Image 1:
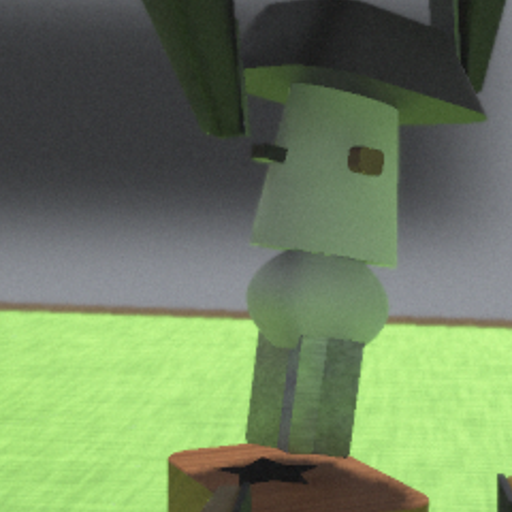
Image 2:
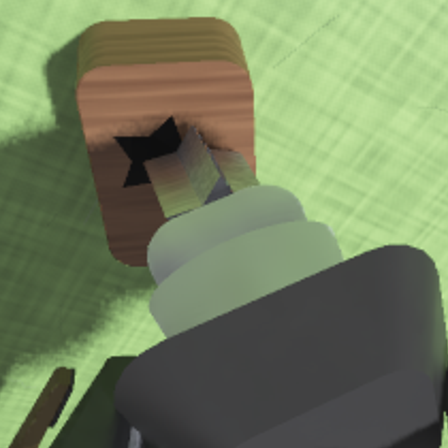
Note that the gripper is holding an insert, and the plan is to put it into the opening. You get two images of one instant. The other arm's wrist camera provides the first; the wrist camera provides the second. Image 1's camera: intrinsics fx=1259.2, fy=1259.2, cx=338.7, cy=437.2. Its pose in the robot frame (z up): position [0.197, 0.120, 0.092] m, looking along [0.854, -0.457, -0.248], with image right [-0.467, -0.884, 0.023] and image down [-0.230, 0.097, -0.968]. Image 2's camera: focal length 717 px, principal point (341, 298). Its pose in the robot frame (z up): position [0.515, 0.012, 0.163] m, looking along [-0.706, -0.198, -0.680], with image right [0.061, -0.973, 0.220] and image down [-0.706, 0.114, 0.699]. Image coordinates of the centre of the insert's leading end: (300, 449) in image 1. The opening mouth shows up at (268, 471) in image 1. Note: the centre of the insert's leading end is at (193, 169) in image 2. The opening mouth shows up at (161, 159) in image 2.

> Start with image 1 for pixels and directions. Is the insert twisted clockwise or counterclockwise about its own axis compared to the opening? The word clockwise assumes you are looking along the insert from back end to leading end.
Counterclockwise
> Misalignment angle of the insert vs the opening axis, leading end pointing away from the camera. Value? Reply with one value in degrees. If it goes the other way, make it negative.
-9
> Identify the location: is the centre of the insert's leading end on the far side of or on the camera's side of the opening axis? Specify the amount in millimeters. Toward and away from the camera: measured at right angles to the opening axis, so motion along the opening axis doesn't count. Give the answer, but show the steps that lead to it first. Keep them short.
Image 1: leading end at (300, 449), opening at (268, 471)
Image 2: leading end at (193, 169), opening at (161, 159)
Let g be the gap along the axis, d the offset away from image 1's camera, and s the offset to the right in image 1
s ≈ 6.3 mm
In image 1 it looks 4.6 mm out along the axis: 0.96 g + 0.28 d = 4.6
In image 2 it looks 2.6 mm out along the axis: 0.56 g - 0.76 d + 0.33 s = 2.6
Solving: g = 4.1 mm, d = 2.3 mm
Final answer: 2.3 mm to the far side
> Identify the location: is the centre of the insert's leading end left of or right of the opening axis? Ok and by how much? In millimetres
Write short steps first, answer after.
Leading end at (300, 449), opening at (268, 471)
Gap along the axis ≈ 4.1 mm
Pushed straight in, it lands at (300, 469)
Its miss has a component of 31.2 px right
Scale that way ≈ 4.91 px/mm
Offset = 31.2 / 4.91 = 6.4 mm
Final answer: 6.4 mm right
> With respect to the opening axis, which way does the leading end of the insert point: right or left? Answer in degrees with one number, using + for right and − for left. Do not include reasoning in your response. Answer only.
-7
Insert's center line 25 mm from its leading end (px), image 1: (316, 327)
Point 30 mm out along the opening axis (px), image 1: (270, 325)
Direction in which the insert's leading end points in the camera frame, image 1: [-0.13, 0.99, 0.09]
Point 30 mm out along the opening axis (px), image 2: (168, 245)
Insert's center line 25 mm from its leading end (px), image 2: (223, 229)
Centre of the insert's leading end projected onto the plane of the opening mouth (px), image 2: (191, 159)
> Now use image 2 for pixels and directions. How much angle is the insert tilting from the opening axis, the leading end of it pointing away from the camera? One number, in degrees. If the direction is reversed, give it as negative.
5
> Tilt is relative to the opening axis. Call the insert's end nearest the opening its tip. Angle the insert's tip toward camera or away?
toward
